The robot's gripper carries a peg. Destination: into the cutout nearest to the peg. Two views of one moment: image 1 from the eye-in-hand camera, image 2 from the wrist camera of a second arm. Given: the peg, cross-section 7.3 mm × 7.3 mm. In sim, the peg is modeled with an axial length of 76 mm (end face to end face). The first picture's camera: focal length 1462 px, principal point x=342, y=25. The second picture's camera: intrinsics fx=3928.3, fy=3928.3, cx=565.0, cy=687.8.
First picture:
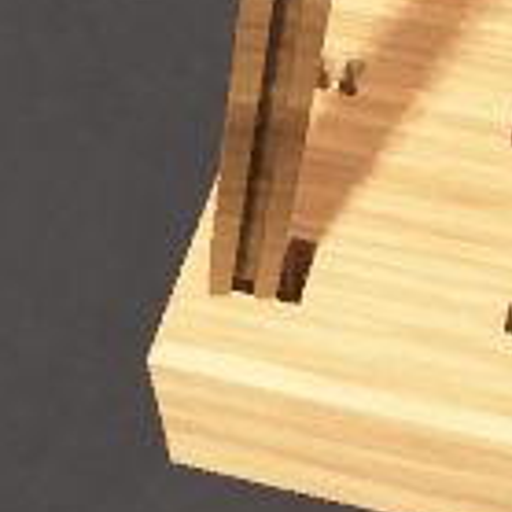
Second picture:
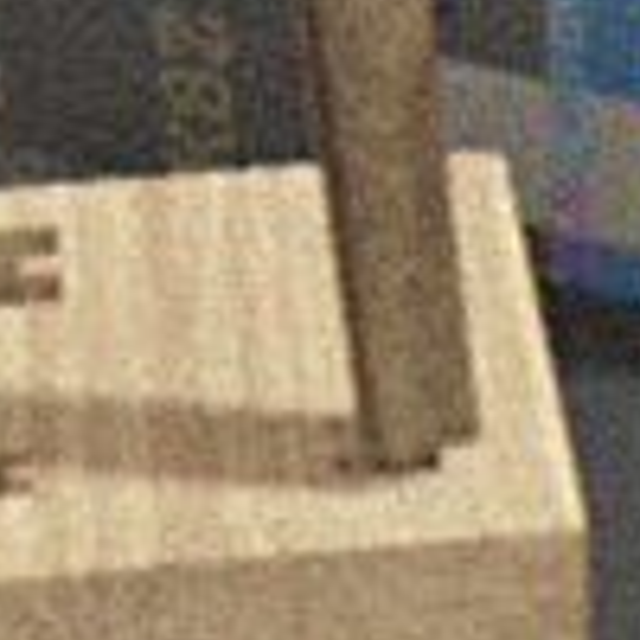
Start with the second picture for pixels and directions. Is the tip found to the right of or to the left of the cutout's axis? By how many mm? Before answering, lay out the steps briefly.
Tip at x=419, y=434, cutout at x=381, y=441
Gap along the axis ≈ 2.1 mm
Pushed straight in, it lands at x=420, y=458
Its miss has a component of 37.9 px to the right
Scale that way ≈ 13.63 px/mm
Offset = 37.9 / 13.63 = 2.8 mm
Final answer: 2.8 mm right
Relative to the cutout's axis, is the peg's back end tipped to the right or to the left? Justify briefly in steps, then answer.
Tip at x=419, y=434
30 mm back along its center line: x=366, y=48
If it were straight, that would be at x=401, y=71
The difference has a component of 33.0 px to the left
At about 14.59 px/mm, that's 33.0 / 14.59 = 2.3 mm
Its back end leans asin(2.3 / 30) = 4° that way, so its tip points to the right
Final answer: left
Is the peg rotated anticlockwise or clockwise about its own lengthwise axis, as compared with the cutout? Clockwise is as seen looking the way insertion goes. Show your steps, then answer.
Across its tip, its midline runs from x=372, y=447 to x=466, y=422
Matched to the cutout, that would run from x=369, y=442 to x=469, y=427
So it's rolled about 15° anticlockwise
Final answer: anticlockwise
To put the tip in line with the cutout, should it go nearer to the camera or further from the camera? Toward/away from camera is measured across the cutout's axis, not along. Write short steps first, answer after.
The second picture: tip at x=419, y=434, cutout at x=381, y=441
The first picture: tip at x=242, y=270, cutout at x=273, y=265
Let g be the gap along the axis, d the offset away from the second picture's camera, and s the offset to the right in the second picture
s ≈ 2.8 mm
In the second picture it looks 0.3 mm out along the axis: 0.82 g + 0.57 d = 0.3
In the first picture it looks -3.4 mm across the axis (right is positive): 0.91 d - 0.42 s = -3.4
Solving: g = 2.1 mm, d = -2.4 mm
Final answer: further
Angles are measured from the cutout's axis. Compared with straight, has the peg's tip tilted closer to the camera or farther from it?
Closer to the camera.
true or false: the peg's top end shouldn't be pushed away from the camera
true
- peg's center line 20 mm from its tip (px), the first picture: x=259, y=160
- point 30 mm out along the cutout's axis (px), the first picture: x=255, y=99
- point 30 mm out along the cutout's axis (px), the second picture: x=361, y=82
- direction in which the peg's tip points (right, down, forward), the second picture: [0.10, 0.86, 0.50]
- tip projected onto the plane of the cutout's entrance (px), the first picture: x=243, y=280
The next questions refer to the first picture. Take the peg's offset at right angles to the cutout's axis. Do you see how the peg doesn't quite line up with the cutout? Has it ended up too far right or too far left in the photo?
It's ended up too far left.
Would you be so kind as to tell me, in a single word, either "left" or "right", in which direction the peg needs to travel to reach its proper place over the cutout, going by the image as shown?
right
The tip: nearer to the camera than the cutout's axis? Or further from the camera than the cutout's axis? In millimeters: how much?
1.4 mm nearer
